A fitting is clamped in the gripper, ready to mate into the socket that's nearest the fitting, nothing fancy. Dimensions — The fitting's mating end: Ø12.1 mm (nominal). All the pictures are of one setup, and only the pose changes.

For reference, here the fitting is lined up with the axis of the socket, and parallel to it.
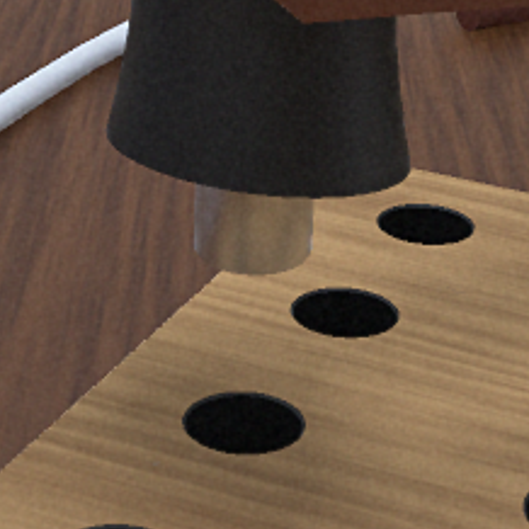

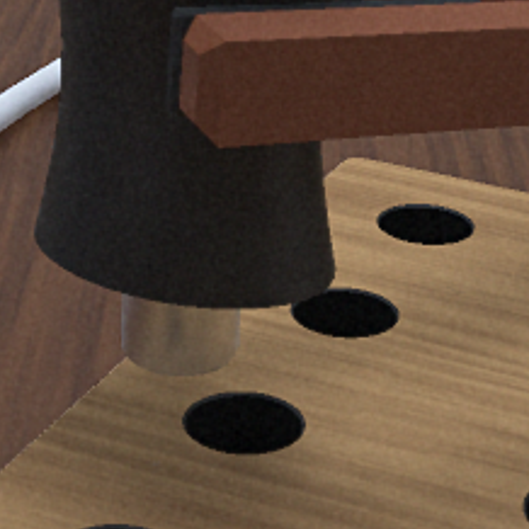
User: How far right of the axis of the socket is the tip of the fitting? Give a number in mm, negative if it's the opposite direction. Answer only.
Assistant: -7

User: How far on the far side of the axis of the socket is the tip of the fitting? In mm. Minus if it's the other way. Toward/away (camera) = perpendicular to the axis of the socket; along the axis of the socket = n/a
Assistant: -2
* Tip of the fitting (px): [179, 347]

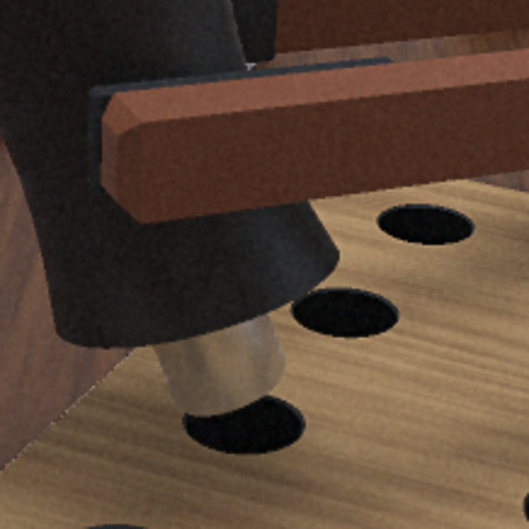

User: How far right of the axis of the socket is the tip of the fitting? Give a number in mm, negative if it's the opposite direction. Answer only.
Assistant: -1

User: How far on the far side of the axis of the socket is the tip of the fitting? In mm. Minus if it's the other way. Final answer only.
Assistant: -4
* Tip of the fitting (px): [232, 385]

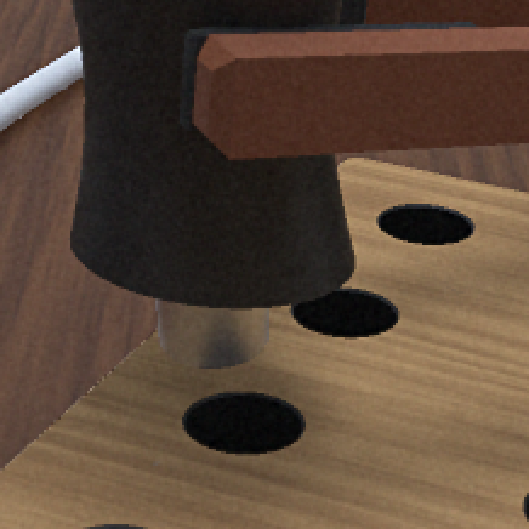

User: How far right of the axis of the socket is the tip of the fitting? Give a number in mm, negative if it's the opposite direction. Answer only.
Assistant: -4

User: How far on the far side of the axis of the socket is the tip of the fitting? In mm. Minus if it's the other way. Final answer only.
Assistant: 8
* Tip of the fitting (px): [214, 339]

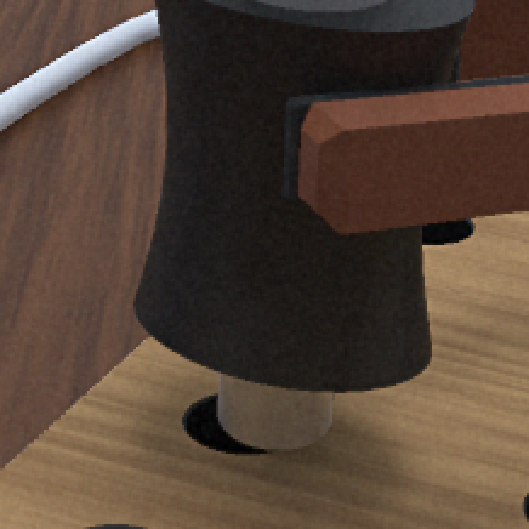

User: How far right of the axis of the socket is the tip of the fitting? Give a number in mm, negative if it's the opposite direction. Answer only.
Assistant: 3

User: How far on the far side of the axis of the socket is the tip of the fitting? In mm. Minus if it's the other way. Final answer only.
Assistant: -3
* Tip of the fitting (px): [274, 418]
